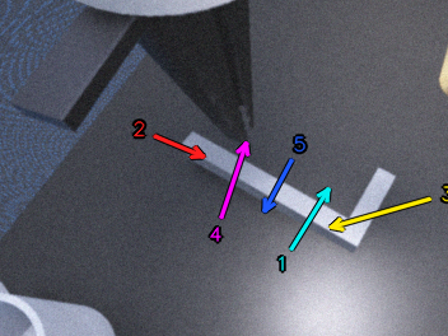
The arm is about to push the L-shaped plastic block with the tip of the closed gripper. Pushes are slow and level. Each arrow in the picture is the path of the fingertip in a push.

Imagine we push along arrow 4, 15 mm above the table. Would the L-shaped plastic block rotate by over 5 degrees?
Yes
